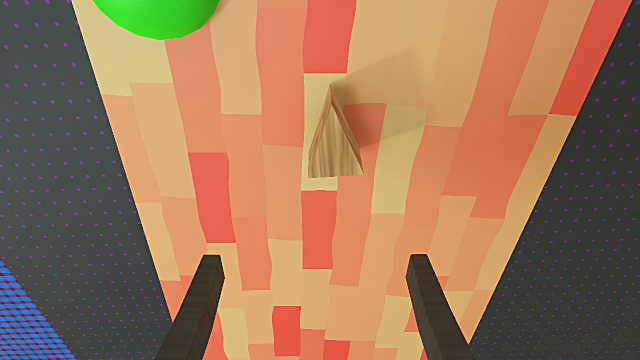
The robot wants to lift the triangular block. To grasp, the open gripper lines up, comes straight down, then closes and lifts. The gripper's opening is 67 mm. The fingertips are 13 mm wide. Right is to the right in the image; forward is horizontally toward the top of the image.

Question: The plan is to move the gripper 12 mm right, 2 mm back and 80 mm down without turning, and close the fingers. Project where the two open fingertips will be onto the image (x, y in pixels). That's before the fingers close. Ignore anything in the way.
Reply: [275, 154] and [400, 154]

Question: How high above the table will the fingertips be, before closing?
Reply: 30 mm

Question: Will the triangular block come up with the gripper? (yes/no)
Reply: no

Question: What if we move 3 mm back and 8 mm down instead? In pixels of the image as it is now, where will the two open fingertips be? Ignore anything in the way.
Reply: [228, 255] and [402, 255]

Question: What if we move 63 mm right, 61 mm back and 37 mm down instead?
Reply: [371, 289] and [496, 289]

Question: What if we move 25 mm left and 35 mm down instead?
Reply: [182, 205] and [335, 205]

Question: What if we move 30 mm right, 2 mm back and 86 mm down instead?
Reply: [309, 147] and [431, 148]
